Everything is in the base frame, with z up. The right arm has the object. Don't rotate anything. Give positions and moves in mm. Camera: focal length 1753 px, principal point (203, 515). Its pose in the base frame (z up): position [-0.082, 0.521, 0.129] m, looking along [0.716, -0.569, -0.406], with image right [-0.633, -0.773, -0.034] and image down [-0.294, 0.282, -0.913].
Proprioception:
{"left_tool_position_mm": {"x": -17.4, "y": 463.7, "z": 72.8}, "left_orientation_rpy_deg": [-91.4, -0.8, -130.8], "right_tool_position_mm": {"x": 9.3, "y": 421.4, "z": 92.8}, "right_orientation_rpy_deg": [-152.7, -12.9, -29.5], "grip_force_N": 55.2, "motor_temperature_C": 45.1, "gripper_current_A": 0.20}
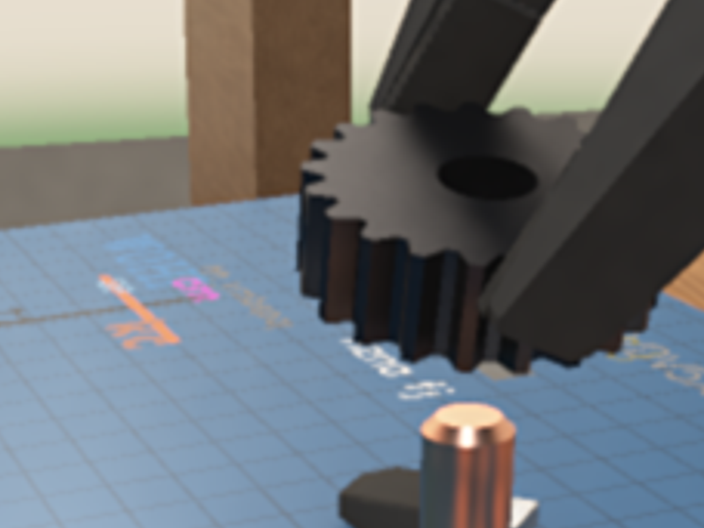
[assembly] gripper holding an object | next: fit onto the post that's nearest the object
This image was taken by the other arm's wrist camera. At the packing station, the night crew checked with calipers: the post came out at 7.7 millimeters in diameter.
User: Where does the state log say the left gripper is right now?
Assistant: {"x": -17.4, "y": 463.7, "z": 72.8}

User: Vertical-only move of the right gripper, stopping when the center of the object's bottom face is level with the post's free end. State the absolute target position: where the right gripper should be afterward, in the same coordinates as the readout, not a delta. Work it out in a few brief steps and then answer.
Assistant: Now at {"x": 9.3, "y": 421.4, "z": 92.8}
Move by {"x": 0.0, "y": 0.0, "z": -11.1}
x: 9.3 + 0.0 = 9.3
y: 421.4 + 0.0 = 421.4
z: 92.8 - 11.1 = 81.7
=> {"x": 9.3, "y": 421.4, "z": 81.7}

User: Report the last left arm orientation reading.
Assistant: [-91.4, -0.8, -130.8]

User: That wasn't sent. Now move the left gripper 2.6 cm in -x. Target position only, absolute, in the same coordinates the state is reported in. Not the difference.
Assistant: {"x": -43.4, "y": 463.7, "z": 72.8}
